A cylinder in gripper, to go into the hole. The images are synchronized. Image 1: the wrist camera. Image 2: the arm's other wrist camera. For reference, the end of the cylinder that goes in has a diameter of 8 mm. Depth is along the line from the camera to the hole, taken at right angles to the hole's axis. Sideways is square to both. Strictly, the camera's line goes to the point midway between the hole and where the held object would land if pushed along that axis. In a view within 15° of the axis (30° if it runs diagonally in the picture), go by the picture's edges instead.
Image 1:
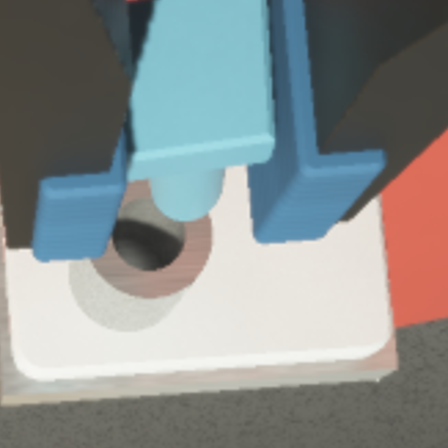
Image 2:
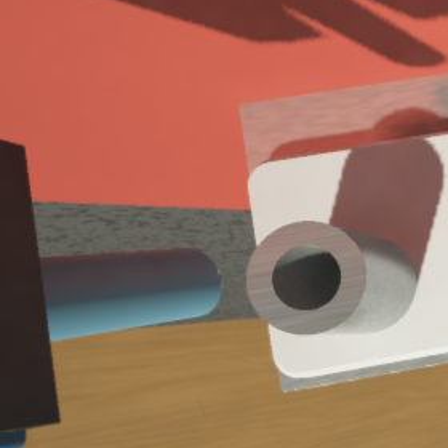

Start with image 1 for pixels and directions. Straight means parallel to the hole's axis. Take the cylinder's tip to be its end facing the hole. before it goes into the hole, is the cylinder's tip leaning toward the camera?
no
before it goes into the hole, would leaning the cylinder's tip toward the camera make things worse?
no
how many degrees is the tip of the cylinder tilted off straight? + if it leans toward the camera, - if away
-15°
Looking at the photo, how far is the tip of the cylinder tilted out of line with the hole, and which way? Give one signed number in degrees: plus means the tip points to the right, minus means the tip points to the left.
7°
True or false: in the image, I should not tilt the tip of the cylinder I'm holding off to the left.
False
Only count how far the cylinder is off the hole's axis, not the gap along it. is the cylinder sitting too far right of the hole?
yes
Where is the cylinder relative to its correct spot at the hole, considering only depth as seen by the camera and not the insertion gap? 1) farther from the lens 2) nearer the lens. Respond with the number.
2
